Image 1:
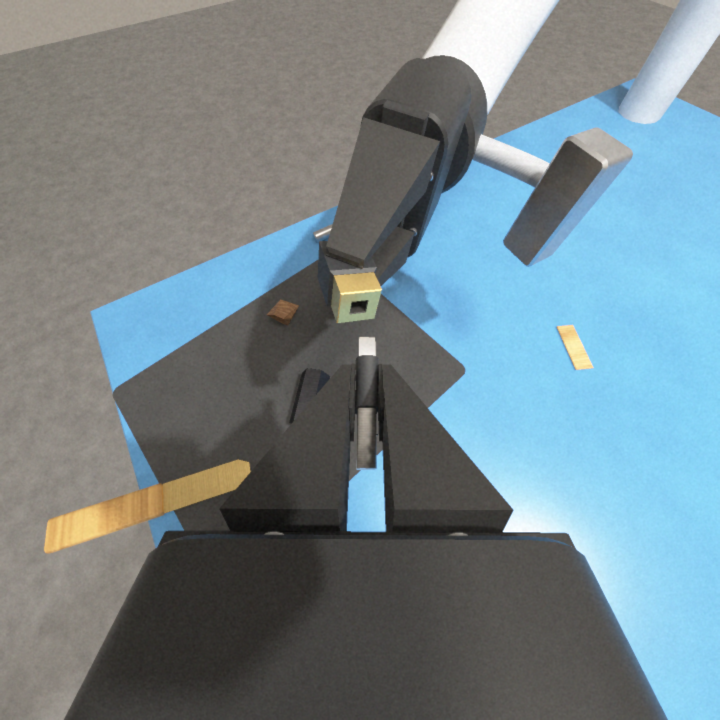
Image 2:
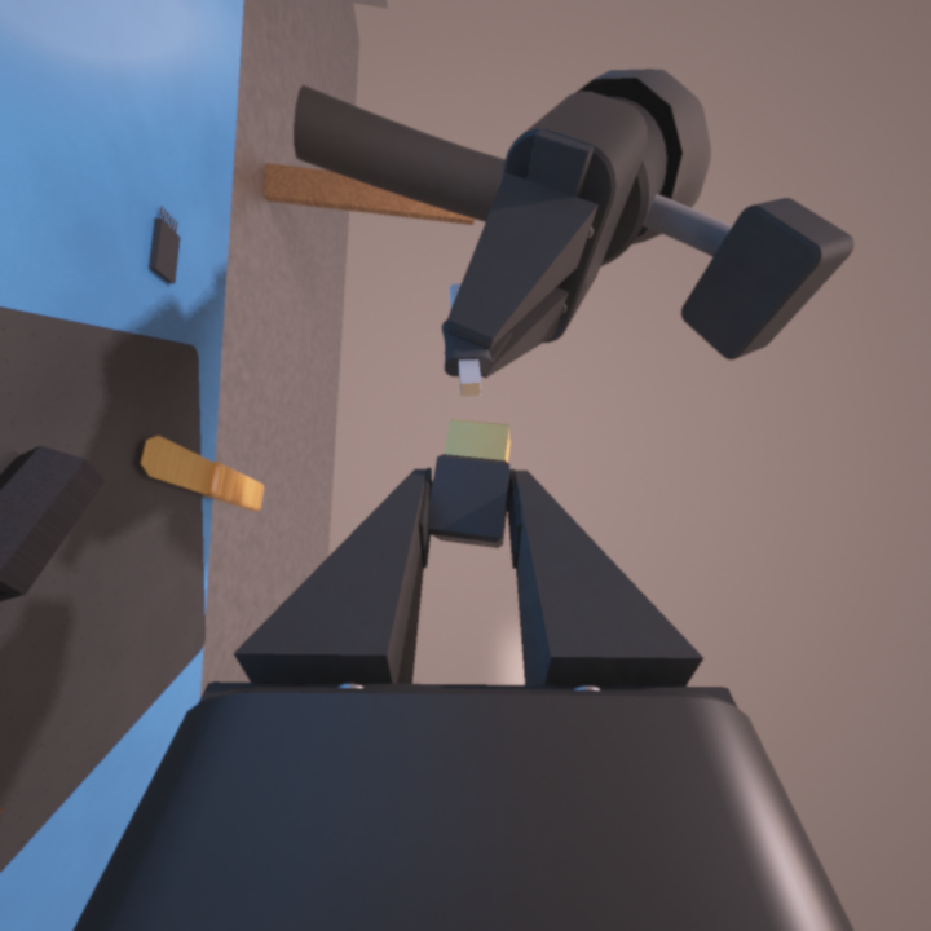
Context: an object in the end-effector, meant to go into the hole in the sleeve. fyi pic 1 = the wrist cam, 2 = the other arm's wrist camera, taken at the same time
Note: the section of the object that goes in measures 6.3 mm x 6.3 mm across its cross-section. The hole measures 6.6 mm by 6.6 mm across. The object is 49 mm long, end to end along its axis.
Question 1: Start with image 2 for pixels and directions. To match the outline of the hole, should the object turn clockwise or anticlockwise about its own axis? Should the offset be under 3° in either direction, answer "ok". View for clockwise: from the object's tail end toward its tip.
Clockwise
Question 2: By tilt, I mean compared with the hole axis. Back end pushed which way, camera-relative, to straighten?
Toward the camera.
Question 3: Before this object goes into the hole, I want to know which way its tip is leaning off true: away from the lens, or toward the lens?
Toward the lens
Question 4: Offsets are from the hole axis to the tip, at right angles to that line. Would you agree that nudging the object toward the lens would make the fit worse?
No
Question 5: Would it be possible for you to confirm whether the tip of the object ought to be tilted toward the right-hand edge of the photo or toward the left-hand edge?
It ought to be tilted toward the left-hand edge.
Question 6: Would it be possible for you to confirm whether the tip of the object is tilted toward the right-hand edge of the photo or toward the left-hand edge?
It is tilted toward the right-hand edge.
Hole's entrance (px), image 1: x=358, y=307
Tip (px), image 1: x=366, y=340
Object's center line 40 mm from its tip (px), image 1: x=366, y=442
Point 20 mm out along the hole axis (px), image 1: x=373, y=344
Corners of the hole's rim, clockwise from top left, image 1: x=352, y=302, x=367, y=300, x=365, y=312, x=350, y=313
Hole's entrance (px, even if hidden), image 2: x=481, y=431
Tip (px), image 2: x=470, y=389
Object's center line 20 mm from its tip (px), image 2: x=466, y=345
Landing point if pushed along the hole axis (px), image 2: x=464, y=430
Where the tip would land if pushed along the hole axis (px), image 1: x=357, y=316
